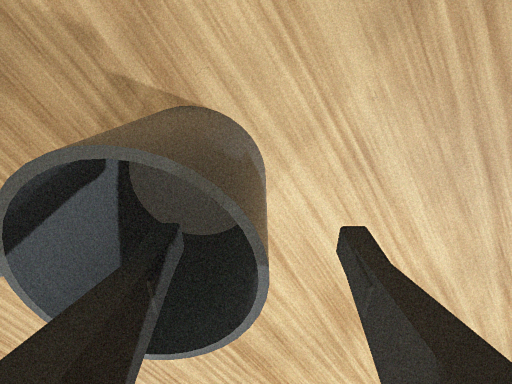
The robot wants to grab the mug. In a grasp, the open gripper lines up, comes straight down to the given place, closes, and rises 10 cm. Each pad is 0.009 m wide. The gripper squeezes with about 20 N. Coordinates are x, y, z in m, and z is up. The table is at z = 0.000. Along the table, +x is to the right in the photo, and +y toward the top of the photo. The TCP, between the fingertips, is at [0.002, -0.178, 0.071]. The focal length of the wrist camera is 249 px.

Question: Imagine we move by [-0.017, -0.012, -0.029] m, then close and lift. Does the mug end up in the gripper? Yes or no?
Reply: Yes
